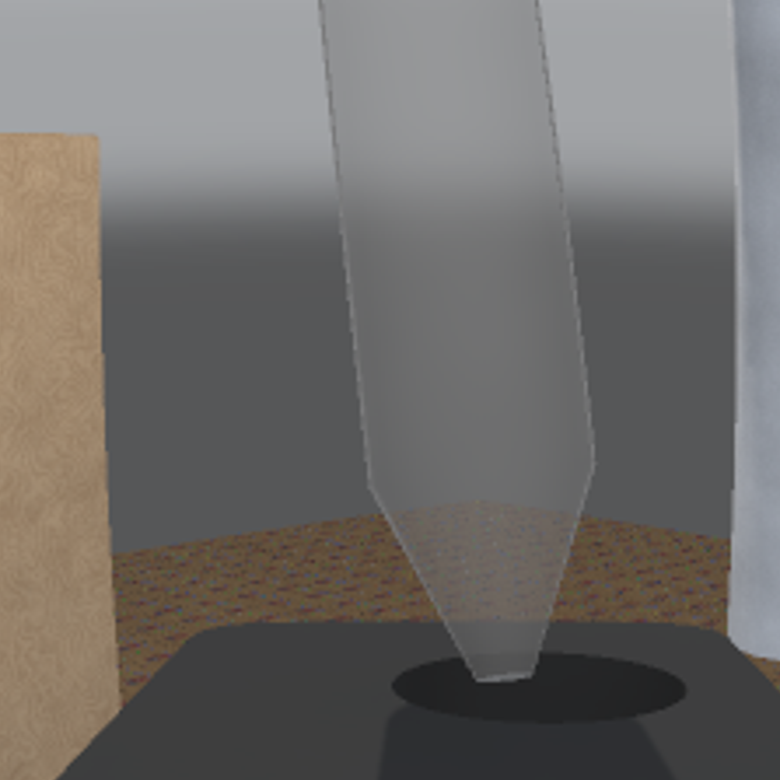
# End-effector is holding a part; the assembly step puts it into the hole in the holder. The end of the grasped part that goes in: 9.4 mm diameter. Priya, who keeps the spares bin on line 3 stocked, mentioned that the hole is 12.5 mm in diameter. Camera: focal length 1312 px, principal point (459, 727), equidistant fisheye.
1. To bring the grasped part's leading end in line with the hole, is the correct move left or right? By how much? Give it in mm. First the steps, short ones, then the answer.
Tip at (504, 677), hole at (539, 683)
Gap along the axis ≈ 0.3 mm
Pushed straight in, it lands at (504, 685)
Its miss has a component of 35.6 px left
Scale that way ≈ 23.79 px/mm
Offset = 35.6 / 23.79 = 1.5 mm
Final answer: 1.5 mm right
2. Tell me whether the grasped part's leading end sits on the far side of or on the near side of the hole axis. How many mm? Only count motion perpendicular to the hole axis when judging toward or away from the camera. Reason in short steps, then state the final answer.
Tip at (504, 677), hole at (539, 683)
Gap along the axis ≈ 0.3 mm
Pushed straight in, it lands at (504, 685)
Its miss has a component of 2.1 px to the near side
Scale that way ≈ 5.67 px/mm
Offset = 2.1 / 5.67 = 0.4 mm
Final answer: 0.4 mm to the near side
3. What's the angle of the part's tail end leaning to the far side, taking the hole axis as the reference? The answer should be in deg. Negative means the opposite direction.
+7
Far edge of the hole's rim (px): (538, 652)
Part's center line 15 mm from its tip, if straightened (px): (506, 314)
